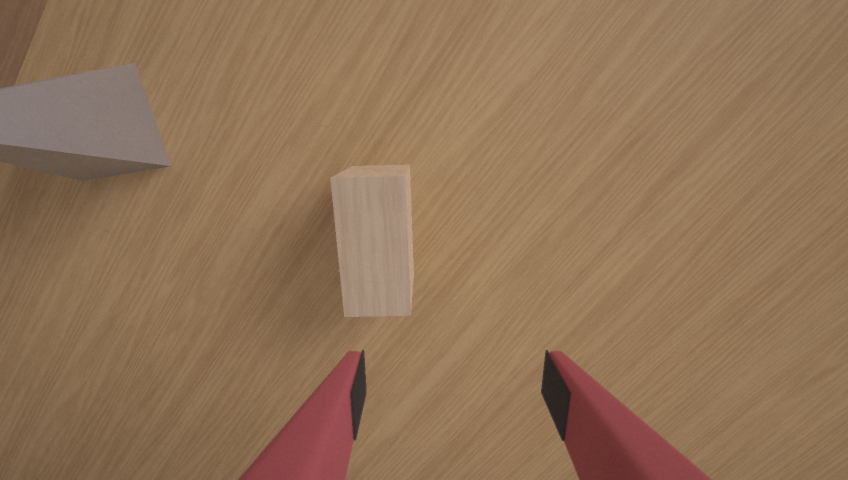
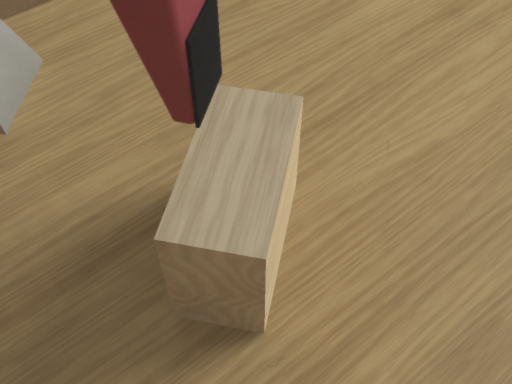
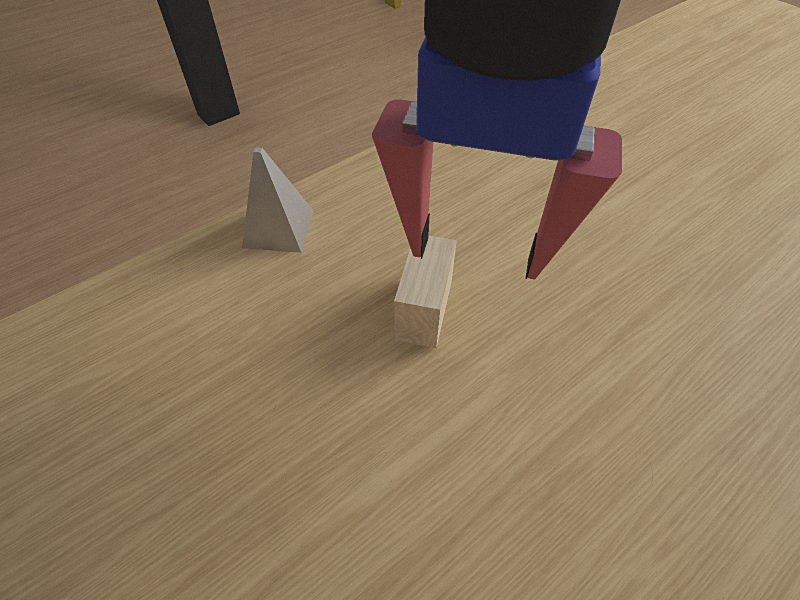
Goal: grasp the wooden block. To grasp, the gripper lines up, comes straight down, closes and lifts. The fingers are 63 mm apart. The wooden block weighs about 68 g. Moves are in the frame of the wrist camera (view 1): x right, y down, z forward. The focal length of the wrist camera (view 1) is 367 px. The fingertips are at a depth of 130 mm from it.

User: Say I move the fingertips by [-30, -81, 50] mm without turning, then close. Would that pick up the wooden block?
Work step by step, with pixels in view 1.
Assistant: Open fingertips: [320, 170] and [449, 170]
Their height above the table: 30 mm
Way in: clear.
The fingers overlap it by 20 mm from their tips.
Width at the pads: 33 mm
Once gripped, the pads press on it head-on.
Weight: about 68 g
Center of mass: [379, 235], 32 mm horizontally from the middle of where it's gripped
The pads can hold that.
Answer: Yes

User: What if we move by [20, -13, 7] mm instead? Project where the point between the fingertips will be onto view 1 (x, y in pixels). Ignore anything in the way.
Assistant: [506, 330]

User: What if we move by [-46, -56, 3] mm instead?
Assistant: [326, 214]
